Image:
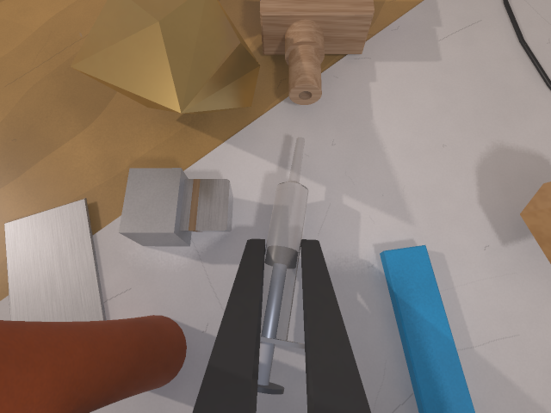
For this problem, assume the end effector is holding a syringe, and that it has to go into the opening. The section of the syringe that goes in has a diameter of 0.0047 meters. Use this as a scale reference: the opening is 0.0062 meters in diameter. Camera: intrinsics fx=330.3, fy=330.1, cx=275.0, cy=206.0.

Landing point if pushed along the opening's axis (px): (300, 98)
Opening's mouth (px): (305, 95)
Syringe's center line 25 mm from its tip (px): (292, 189)
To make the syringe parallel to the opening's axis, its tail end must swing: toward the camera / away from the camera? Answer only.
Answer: Away
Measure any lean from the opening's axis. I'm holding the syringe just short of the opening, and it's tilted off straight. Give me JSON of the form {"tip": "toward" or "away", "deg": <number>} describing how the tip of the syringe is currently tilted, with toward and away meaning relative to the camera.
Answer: {"tip": "away", "deg": 2}
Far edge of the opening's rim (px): (305, 99)
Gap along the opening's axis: 22.2 mm
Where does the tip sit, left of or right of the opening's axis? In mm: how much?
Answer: Left, 2.4 mm
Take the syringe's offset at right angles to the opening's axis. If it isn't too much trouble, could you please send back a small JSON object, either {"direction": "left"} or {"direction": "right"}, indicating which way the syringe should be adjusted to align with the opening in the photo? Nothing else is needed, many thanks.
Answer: {"direction": "right"}
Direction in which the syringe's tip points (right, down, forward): [0.17, -0.92, 0.35]
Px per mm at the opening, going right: 2.1
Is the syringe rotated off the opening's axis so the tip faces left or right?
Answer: Right
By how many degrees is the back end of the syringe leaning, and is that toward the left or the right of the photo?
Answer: 9°, toward the left.
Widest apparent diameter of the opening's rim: 13 px
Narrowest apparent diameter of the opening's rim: 9 px
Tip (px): (300, 139)
